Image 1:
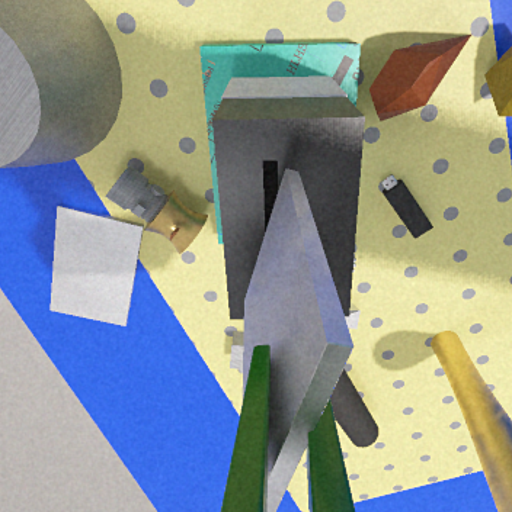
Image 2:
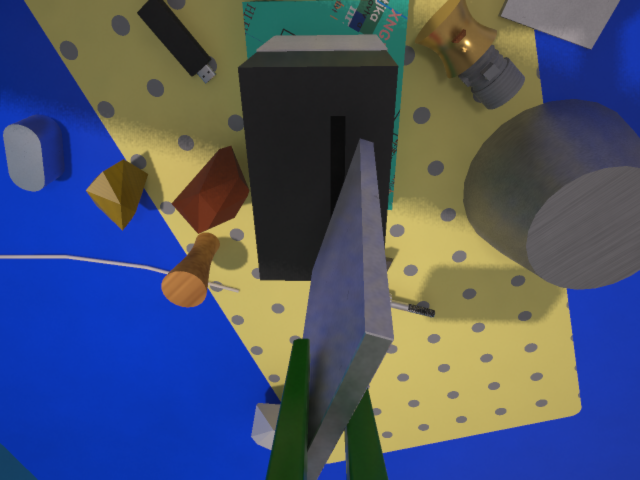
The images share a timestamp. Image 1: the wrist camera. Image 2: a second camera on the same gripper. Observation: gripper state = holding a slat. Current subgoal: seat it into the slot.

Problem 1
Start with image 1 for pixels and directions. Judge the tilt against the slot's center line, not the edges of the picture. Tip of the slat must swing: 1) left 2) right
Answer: 2
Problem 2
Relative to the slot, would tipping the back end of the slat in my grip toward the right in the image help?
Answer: No
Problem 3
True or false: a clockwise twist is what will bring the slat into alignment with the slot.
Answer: False
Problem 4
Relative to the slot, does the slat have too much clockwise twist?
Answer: Yes.
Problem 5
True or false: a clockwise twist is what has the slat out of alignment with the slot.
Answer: True
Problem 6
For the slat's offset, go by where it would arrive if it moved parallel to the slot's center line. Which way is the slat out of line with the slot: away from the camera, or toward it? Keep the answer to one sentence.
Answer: It is out of line toward the camera.
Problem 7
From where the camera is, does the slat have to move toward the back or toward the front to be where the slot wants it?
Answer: back
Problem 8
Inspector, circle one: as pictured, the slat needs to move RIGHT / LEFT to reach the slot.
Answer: Right
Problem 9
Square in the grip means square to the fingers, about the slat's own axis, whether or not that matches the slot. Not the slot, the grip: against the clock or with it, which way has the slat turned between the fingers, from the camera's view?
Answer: with
